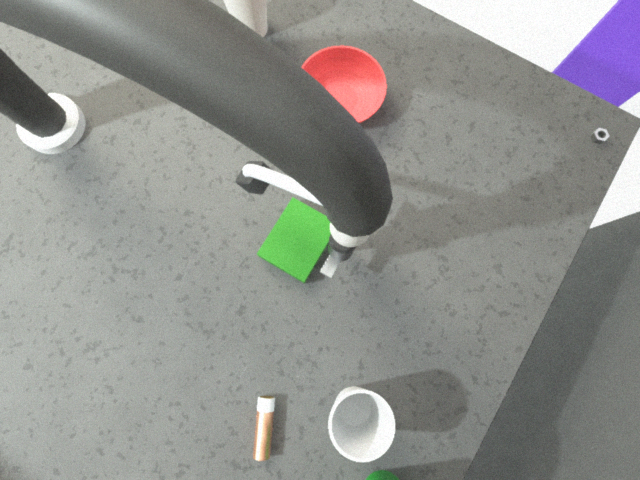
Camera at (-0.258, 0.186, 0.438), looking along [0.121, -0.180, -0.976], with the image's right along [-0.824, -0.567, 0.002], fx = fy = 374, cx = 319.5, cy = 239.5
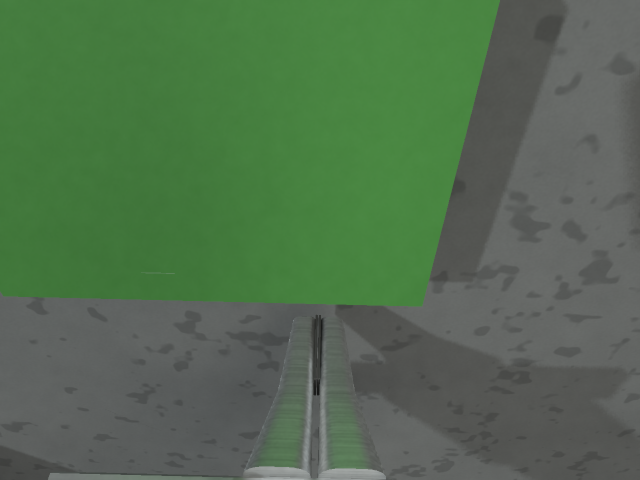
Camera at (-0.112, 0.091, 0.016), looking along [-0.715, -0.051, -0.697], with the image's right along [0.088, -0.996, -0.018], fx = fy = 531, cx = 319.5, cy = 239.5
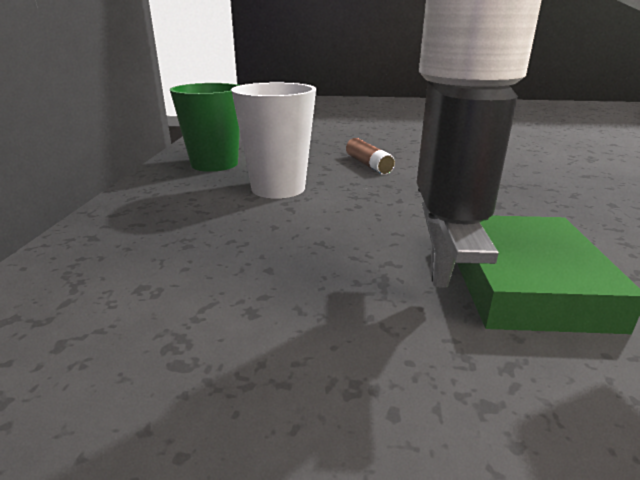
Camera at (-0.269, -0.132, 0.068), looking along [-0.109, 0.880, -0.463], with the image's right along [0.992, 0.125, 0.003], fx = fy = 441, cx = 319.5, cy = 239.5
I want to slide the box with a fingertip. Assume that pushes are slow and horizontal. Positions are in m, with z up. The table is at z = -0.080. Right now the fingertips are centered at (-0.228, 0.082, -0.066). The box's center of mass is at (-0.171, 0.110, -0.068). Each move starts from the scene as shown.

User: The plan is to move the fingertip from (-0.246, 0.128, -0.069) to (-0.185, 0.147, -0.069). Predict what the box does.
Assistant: It slides, and turns clockwise by about 25° (seen from above).

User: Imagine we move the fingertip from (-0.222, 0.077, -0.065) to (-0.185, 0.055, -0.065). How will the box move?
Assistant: It slides, and turns counterclockwise by about 20° (seen from above).

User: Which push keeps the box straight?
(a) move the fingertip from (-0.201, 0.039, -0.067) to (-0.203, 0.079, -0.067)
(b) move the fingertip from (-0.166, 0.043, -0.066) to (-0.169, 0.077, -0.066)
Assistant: (b)
